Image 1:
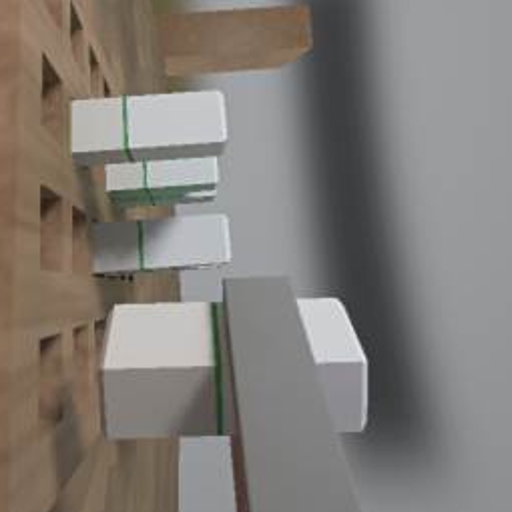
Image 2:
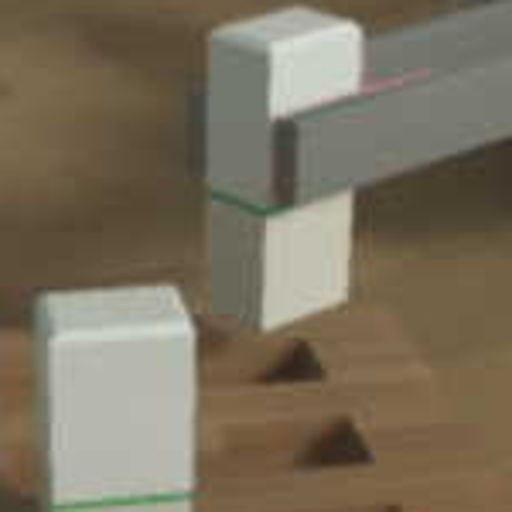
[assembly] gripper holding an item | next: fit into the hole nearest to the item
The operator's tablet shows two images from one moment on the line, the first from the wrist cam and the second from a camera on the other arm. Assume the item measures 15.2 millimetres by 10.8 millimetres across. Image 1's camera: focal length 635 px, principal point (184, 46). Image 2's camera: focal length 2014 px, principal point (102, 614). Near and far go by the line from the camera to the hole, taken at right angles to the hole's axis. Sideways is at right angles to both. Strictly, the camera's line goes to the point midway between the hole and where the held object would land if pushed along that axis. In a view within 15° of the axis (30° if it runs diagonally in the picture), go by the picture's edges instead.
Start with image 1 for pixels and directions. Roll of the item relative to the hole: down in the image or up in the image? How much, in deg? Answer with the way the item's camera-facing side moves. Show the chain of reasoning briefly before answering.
Across its leading end, its midline runs from (103, 340) to (106, 394)
Matched to the hole, that would run from (105, 334) to (104, 401)
So it's rolled about 31° down in the image
=> down, 31 degrees
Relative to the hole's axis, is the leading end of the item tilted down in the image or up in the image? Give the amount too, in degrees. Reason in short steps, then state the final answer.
Leading end at (105, 367)
30 mm back along its center line: (308, 361)
If it were straight, that would be at (307, 351)
The difference has a component of 9.5 px down in the image
At about 7.56 px/mm, that's 9.5 / 7.56 = 1.3 mm
Its tail end leans asin(1.3 / 30) = 2° that way, so its leading end points up in the image
=> up, 2 degrees
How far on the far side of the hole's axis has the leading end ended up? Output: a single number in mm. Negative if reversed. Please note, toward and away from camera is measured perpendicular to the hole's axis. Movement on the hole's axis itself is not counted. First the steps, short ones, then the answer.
Image 1: leading end at (105, 367), hole at (51, 381)
Image 2: leading end at (275, 309), hole at (253, 363)
Let g be the gap along the axis, d the offset away from image 1's camera, and s the offset downward in image 1
s ≈ -1.3 mm
In image 1 it looks 7.7 mm out along the axis: 0.98 g + 0.21 d = 7.7
In image 2 it looks 2.5 mm across the axis (right is positive): -0.99 d - 0.15 s = 2.5
Solving: g = 8.4 mm, d = -2.3 mm
=> -2.3
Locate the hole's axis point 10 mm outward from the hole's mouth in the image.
(118, 376)
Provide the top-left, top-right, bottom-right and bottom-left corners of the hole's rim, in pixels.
(39, 339), (62, 331), (62, 418), (37, 443)
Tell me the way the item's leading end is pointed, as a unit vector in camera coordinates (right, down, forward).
[-1.00, 0.03, 0.01]
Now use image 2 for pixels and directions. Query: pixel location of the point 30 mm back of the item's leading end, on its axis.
(283, 80)
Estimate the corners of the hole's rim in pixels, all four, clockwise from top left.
(181, 347), (304, 336), (328, 380), (200, 391)
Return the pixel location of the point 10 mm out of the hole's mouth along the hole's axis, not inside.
(256, 294)
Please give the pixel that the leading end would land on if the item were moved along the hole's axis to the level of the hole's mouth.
(272, 367)
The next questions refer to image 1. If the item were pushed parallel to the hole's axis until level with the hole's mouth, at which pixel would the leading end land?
(48, 371)
